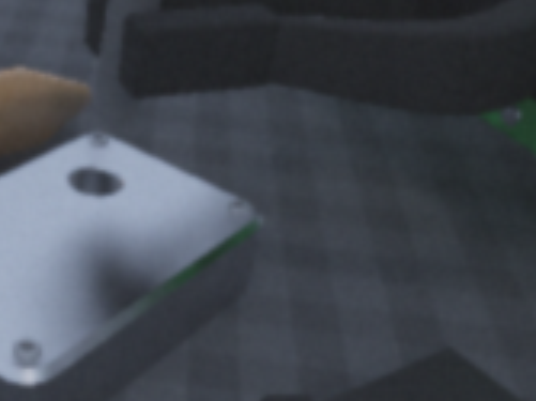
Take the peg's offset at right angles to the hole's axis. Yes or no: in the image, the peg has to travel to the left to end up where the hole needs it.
Yes
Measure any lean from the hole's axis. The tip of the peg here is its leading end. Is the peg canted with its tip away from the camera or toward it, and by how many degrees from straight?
Tip away from the camera, 7°
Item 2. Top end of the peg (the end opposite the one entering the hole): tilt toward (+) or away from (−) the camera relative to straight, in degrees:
7°
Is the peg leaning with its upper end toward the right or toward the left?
Its upper end is leaning toward the right.
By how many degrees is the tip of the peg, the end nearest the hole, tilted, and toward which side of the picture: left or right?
3° to the left
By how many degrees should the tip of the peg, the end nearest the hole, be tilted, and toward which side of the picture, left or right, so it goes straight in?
3° to the right
